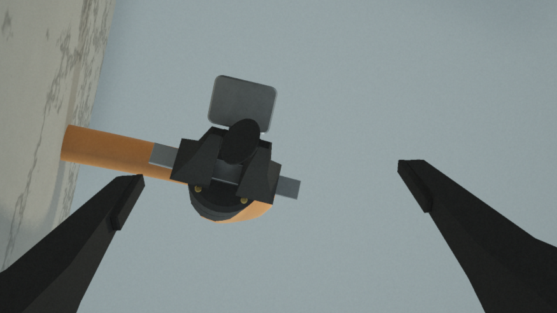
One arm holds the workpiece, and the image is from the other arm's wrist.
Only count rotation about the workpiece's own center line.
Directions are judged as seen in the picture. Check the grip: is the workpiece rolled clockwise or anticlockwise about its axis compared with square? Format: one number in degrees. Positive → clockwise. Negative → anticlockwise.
18

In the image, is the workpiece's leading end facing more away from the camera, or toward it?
Toward

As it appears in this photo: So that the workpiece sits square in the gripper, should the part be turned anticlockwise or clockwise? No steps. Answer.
Anticlockwise

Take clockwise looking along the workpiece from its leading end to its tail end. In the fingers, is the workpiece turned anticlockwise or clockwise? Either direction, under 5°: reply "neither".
Clockwise
